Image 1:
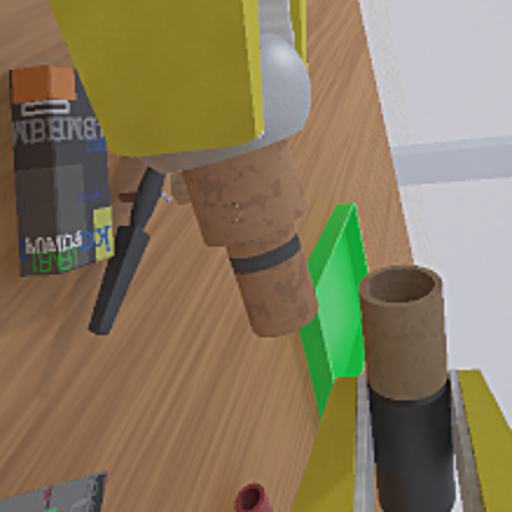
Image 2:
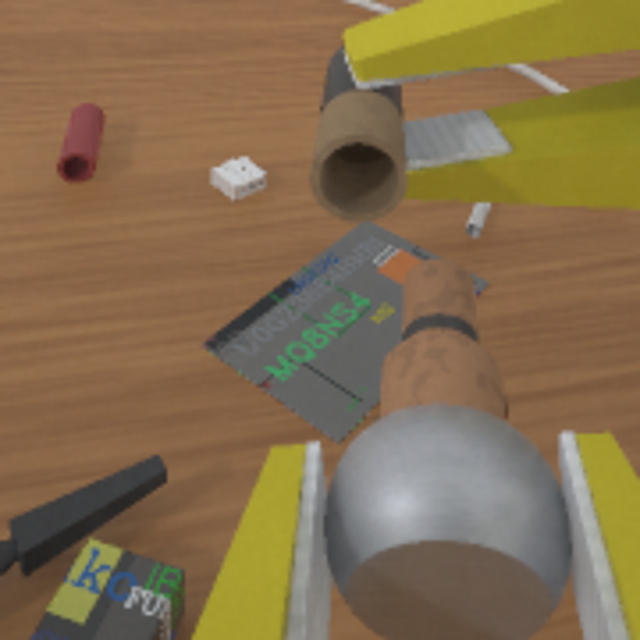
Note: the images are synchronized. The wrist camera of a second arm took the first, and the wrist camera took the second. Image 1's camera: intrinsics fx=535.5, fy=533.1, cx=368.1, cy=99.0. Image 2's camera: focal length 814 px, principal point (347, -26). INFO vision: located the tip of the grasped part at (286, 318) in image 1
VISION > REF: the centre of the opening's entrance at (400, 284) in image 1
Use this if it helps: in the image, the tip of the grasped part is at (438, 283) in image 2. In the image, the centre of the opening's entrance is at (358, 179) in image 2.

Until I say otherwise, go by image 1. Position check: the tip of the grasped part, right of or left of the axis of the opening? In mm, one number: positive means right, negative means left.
-20.4
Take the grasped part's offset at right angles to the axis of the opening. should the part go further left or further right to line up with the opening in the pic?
further right
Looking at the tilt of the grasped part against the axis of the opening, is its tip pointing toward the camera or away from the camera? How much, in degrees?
5.1 deg toward
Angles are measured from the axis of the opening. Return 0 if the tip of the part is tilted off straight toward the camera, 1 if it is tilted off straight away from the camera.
0
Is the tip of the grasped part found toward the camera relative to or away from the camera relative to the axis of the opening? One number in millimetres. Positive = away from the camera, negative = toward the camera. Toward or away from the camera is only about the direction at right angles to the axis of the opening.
-8.9
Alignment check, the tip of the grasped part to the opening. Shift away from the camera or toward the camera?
away
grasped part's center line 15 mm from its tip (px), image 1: (260, 234)
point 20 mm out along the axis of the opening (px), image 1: (392, 182)
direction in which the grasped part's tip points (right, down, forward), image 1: [0.27, 0.96, 0.09]
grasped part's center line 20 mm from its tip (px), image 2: (441, 393)
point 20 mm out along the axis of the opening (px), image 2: (355, 251)
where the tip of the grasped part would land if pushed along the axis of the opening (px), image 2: (437, 278)
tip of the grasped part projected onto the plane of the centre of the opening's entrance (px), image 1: (287, 325)
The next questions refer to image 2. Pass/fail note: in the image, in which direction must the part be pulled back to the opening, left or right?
Left
